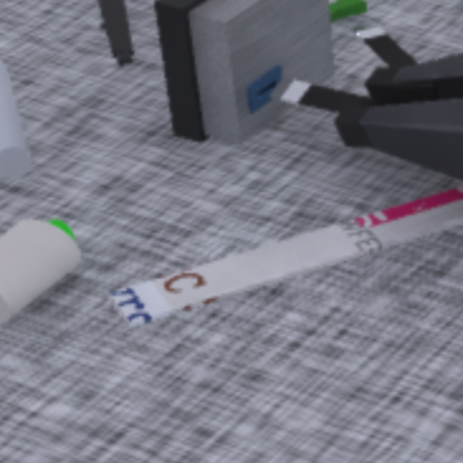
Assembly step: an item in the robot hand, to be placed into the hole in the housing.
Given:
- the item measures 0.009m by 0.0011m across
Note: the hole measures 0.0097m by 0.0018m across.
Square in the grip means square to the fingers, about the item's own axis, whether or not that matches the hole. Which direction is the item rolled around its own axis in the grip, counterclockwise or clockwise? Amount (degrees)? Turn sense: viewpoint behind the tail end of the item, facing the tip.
Unclear from this view: probably between 25° clockwise and 12° counterclockwise. I'd look again from closer, or from another side.
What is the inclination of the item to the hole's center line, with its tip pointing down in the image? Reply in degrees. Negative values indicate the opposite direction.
3
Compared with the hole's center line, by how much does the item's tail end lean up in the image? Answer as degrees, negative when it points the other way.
3
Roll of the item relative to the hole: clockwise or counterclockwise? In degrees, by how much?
Unclear from this view: somewhere between 1° clockwise and 36° counterclockwise. I'd look again from closer, or from another side.
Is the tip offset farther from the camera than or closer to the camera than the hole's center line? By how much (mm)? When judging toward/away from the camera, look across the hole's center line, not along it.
0.5 mm closer
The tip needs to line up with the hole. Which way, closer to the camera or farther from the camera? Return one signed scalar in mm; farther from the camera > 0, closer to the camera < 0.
0.5
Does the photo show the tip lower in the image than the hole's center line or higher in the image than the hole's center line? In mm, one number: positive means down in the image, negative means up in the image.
-1.3
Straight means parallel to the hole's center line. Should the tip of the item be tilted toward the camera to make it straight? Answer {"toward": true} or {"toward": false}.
{"toward": false}
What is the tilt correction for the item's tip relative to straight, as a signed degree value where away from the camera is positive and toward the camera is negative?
+5°
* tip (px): (276, 88)
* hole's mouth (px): (267, 89)
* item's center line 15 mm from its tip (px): (318, 97)
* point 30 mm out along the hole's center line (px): (345, 111)
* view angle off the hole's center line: 56°
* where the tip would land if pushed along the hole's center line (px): (267, 85)
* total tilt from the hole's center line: 5°
